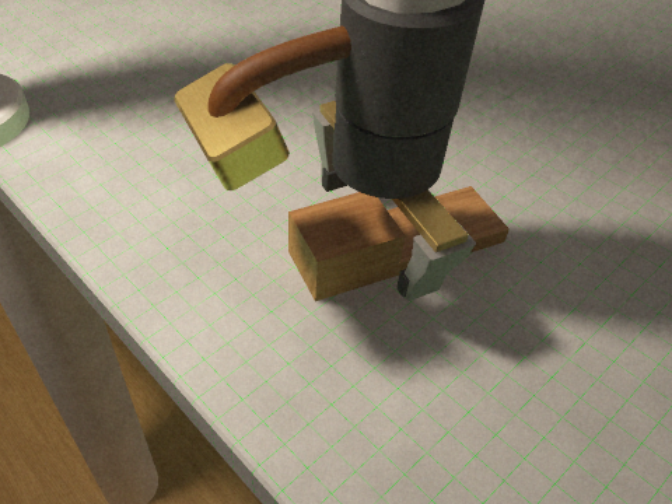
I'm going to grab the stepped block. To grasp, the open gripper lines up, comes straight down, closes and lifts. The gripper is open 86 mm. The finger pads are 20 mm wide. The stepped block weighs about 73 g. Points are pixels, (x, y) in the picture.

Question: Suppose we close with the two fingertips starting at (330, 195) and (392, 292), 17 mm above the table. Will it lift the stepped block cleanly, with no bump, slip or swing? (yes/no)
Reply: yes
